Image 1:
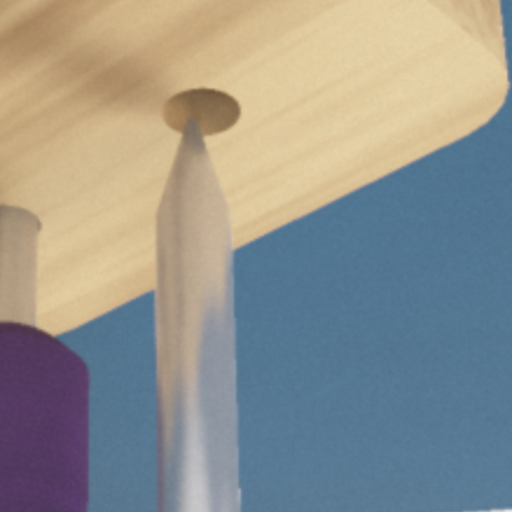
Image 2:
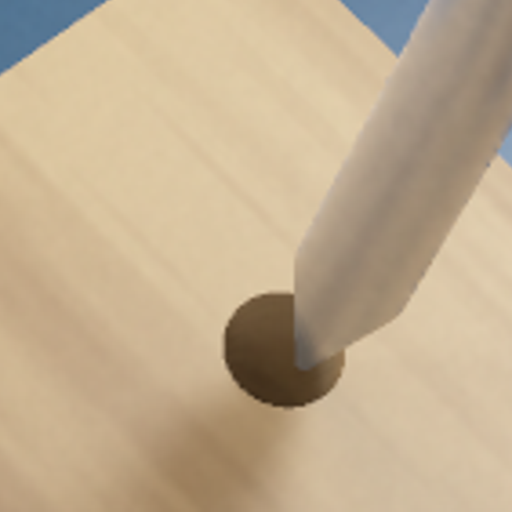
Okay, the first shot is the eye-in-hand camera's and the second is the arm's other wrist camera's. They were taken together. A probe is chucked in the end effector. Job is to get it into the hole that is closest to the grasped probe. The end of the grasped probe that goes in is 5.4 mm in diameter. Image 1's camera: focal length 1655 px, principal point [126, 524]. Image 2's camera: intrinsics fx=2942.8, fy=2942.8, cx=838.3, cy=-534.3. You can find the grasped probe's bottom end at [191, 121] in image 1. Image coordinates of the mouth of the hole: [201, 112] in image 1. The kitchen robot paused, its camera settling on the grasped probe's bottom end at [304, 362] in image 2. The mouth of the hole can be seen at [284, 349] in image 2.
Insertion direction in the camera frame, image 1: [0.00, -0.93, 0.38]
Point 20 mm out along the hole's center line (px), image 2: [412, 115]
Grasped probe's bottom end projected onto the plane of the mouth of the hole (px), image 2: [303, 363]
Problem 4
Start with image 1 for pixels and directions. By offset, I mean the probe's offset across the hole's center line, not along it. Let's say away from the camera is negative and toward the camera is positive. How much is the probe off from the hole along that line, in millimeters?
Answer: -1 mm
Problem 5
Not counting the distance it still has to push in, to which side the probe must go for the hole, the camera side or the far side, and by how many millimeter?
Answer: To the camera side, 1 mm.
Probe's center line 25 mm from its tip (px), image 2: [472, 63]
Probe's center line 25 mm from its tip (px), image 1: [196, 434]
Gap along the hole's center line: 0 mm
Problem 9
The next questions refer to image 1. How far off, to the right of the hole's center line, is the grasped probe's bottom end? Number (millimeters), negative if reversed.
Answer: -1
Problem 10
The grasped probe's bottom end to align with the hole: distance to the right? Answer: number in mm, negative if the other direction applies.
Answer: 1
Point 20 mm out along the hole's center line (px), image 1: [206, 359]
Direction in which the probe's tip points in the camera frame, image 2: [-0.38, 0.67, 0.63]
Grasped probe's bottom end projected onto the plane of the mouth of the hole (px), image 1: [191, 120]
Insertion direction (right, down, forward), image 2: [-0.38, 0.67, 0.63]
